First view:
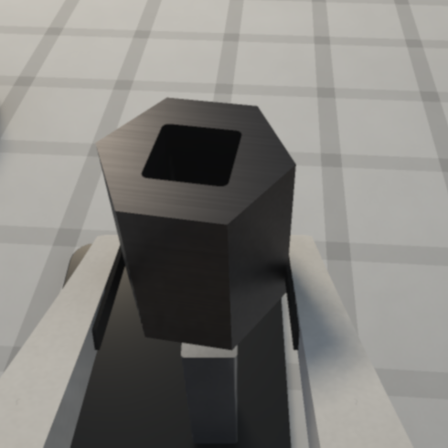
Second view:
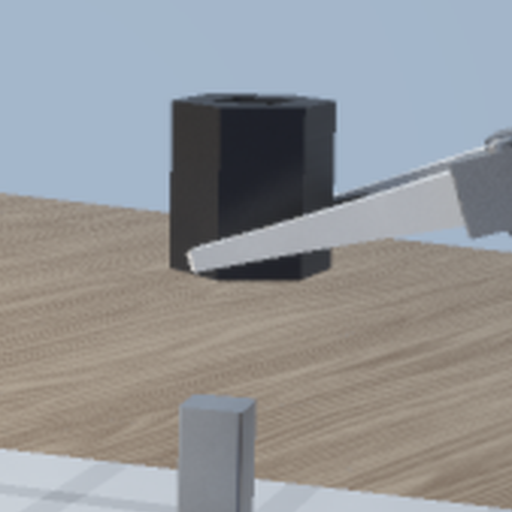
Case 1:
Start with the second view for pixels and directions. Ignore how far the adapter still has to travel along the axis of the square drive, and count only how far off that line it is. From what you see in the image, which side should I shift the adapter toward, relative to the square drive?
The left
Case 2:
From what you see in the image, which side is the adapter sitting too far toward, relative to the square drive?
The right
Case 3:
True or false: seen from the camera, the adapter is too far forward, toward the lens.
True
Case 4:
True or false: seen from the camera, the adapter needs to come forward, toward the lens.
False
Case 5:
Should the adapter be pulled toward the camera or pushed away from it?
pushed
